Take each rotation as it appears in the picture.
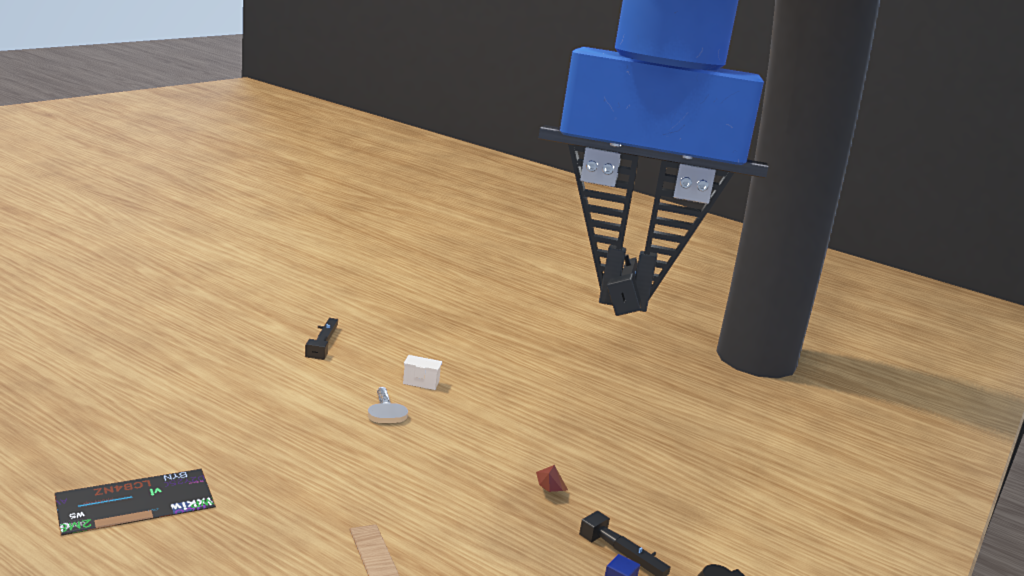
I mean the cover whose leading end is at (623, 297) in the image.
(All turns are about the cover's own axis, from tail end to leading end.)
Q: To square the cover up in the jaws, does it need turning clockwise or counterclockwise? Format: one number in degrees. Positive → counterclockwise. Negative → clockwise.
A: -26
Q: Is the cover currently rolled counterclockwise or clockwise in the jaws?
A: counterclockwise
